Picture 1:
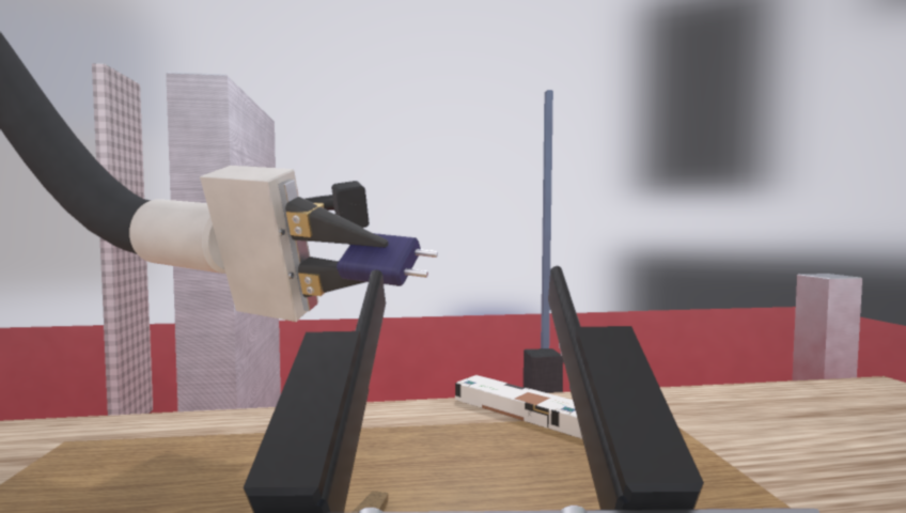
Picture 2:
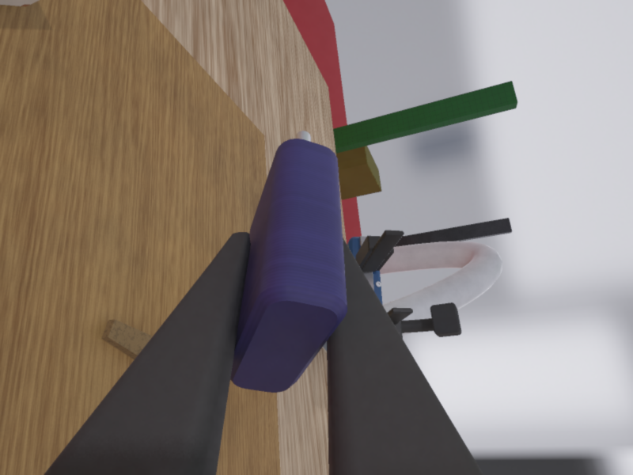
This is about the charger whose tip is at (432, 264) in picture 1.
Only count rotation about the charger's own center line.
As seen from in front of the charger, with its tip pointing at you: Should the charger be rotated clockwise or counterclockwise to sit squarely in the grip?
clockwise

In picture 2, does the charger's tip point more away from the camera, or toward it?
away
